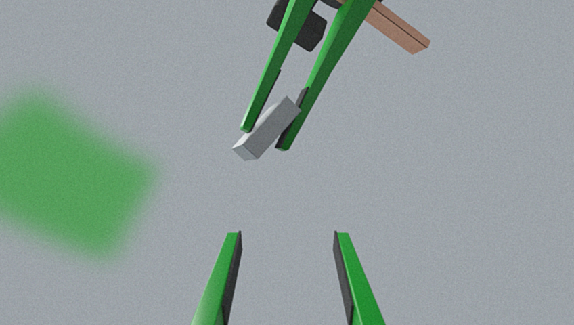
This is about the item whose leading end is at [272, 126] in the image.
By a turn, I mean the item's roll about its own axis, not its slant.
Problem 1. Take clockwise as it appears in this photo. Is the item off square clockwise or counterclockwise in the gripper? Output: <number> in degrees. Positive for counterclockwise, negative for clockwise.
-17
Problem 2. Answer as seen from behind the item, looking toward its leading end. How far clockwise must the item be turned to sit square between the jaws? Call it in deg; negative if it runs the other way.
17
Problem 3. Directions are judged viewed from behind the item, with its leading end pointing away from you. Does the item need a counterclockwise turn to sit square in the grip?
No
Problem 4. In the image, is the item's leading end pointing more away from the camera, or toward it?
Toward
